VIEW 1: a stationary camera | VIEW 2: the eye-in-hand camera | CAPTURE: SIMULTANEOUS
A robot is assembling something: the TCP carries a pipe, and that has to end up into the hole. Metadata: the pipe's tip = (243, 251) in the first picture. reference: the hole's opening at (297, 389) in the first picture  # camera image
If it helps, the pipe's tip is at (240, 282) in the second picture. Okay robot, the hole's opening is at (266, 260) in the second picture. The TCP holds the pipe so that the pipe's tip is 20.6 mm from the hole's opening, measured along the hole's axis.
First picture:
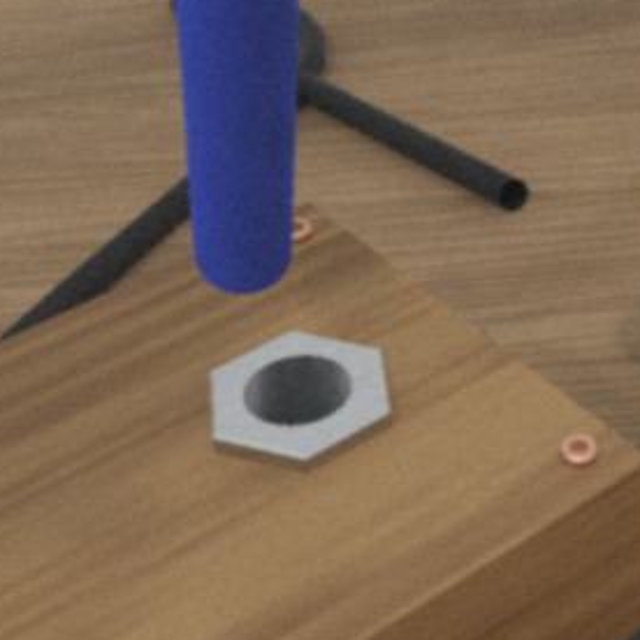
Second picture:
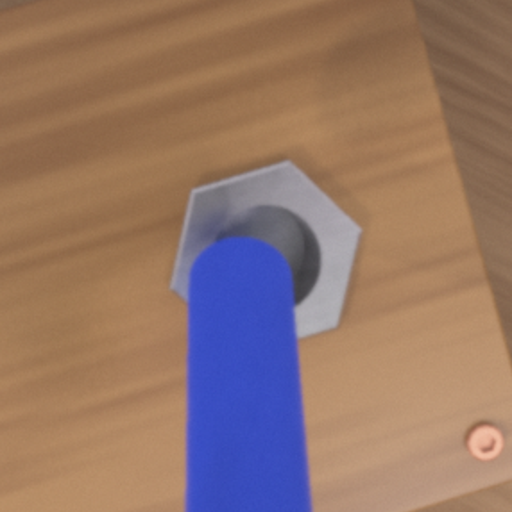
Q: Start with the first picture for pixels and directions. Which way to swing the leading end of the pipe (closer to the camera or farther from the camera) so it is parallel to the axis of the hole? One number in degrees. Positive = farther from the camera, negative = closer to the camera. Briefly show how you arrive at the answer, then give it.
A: If it were straight, the pipe would be seen about 55° from end-on
It's seen about 28° from end-on
Its rear end leans 55 - 28 = 27° closer to the camera, so its leading end points farther from the camera
So: -27

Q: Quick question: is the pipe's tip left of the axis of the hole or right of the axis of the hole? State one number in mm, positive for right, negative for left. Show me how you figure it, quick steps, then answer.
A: Leading end at (243, 251), hole at (297, 389)
Gap along the axis ≈ 20.6 mm
Pushed straight in, it lands at (267, 403)
Its miss has a component of 32.0 px left
Scale that way ≈ 9.37 px/mm
Offset = 32.0 / 9.37 = 3.4 mm
So: -3.4

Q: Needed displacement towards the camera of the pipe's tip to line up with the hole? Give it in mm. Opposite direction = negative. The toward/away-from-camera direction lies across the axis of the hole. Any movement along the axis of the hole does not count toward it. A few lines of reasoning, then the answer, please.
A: Leading end at (243, 251), hole at (297, 389)
Gap along the axis ≈ 20.6 mm
Pushed straight in, it lands at (267, 403)
Its miss has a component of 9.0 px closer to the camera
Scale that way ≈ 5.89 px/mm
Offset = 9.0 / 5.89 = 1.5 mm
So: -1.5

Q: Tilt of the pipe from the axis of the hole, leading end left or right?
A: Left
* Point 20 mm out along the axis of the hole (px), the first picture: (276, 243)
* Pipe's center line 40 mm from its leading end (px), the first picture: (238, 26)
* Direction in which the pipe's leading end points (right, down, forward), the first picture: [-0.19, 0.48, 0.86]
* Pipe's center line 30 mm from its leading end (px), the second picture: (247, 476)
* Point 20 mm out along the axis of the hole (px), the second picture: (278, 272)
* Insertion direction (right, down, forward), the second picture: [-0.08, -0.17, 0.98]
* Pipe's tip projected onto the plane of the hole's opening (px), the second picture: (232, 268)
